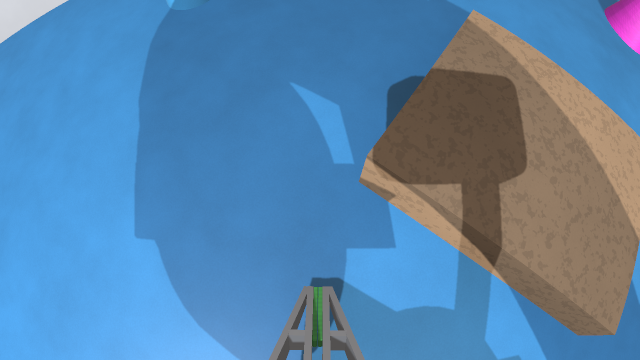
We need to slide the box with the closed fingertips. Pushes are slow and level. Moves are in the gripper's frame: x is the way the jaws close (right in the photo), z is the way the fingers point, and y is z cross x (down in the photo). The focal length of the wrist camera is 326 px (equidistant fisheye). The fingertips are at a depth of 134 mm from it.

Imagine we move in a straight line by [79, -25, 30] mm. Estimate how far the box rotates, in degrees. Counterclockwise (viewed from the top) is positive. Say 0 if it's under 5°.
0

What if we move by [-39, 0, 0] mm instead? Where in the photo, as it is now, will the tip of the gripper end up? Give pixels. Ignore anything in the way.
[228, 286]
